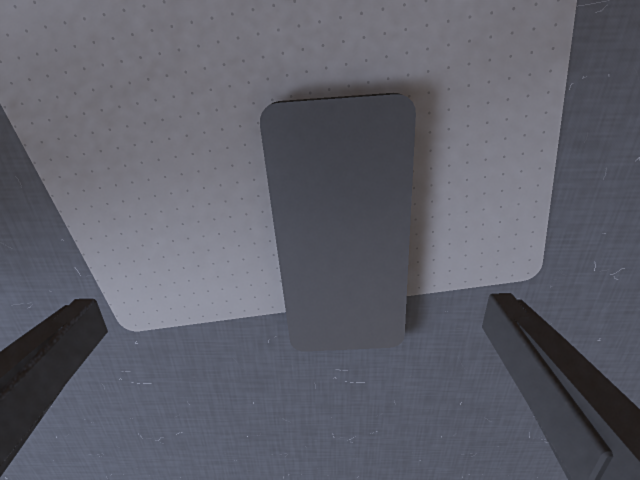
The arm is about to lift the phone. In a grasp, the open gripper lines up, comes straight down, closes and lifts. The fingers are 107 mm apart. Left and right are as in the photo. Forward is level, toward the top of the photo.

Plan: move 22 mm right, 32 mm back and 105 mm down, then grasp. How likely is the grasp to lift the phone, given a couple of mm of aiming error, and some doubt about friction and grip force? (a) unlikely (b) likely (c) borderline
b

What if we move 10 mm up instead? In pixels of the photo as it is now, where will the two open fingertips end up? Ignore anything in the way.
(81, 340) and (501, 336)
